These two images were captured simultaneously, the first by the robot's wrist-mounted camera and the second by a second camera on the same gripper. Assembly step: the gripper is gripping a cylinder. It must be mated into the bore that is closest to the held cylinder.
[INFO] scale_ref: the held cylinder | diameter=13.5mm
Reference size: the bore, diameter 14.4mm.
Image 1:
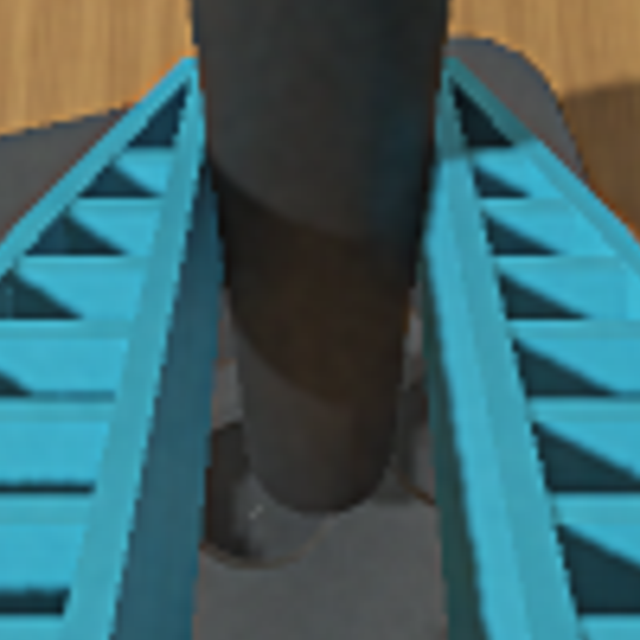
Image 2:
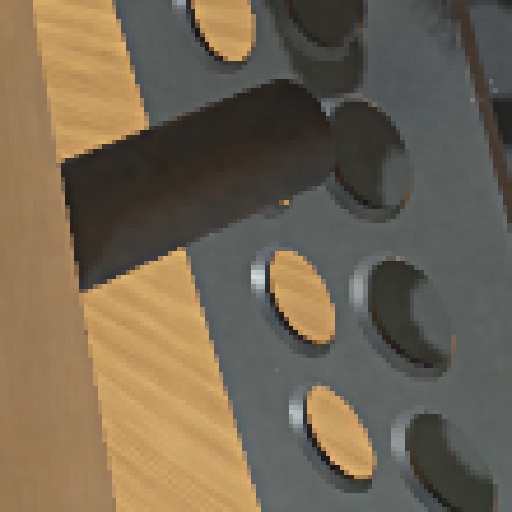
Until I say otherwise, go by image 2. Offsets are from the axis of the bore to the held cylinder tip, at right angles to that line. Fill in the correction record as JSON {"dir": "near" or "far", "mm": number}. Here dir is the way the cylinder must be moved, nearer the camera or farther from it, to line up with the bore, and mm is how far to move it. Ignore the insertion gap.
{"dir": "far", "mm": 2}
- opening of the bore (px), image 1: [258, 482]
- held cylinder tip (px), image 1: [320, 443]
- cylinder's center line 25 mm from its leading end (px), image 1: [320, 345]
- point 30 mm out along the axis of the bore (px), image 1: [245, 376]
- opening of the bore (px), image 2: [358, 158]
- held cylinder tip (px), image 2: [294, 133]
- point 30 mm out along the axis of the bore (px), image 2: [165, 245]
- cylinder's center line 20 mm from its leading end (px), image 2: [159, 189]
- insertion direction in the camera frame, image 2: [0.81, -0.30, 0.50]
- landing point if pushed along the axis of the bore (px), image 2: [348, 110]
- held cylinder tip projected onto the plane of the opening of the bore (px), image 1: [320, 471]
